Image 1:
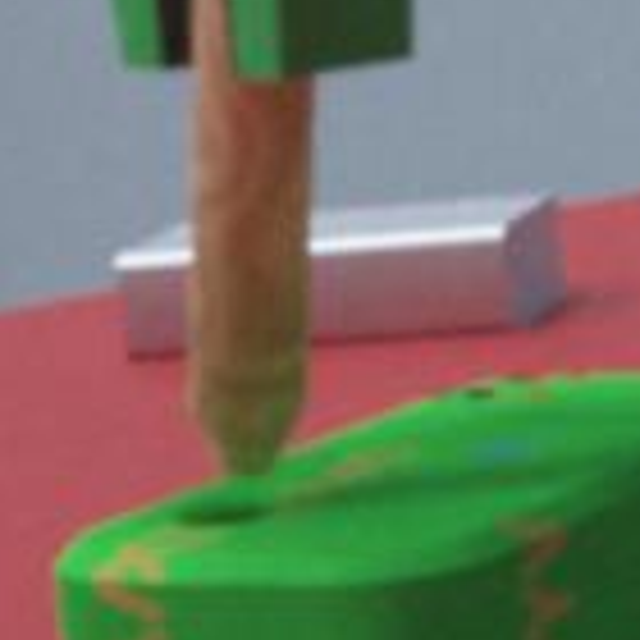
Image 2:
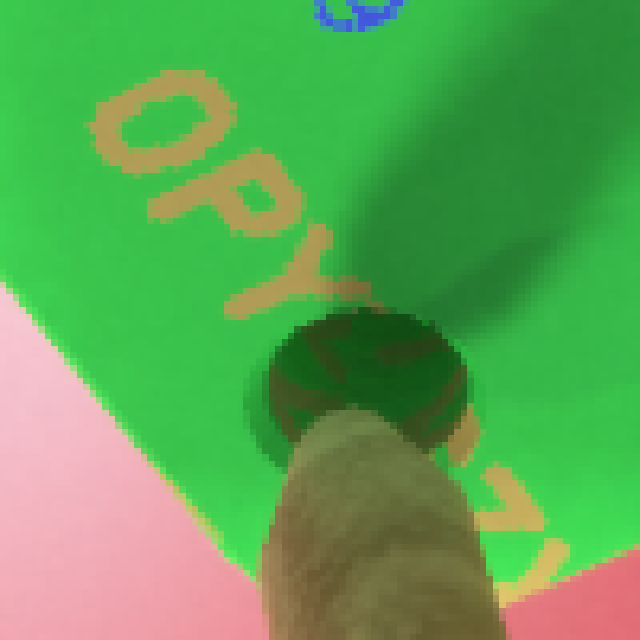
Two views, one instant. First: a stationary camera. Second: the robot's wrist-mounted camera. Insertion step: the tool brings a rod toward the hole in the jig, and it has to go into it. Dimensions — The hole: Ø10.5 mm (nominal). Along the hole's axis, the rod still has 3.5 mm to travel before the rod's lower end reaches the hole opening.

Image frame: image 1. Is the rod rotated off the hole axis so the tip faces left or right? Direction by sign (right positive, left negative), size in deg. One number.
-6
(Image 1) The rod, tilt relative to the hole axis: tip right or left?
left
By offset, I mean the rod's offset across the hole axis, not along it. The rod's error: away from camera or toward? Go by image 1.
Away from the camera.
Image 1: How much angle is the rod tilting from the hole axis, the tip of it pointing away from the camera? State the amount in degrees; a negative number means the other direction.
16
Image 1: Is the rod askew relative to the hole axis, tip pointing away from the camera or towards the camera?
away
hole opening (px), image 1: (244, 508)
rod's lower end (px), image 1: (246, 466)
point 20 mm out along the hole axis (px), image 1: (221, 288)
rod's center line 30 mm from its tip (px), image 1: (253, 156)
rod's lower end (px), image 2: (342, 446)
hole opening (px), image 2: (365, 403)
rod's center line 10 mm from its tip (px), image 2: (382, 616)
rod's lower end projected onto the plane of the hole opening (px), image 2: (349, 389)
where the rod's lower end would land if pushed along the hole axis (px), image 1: (250, 505)
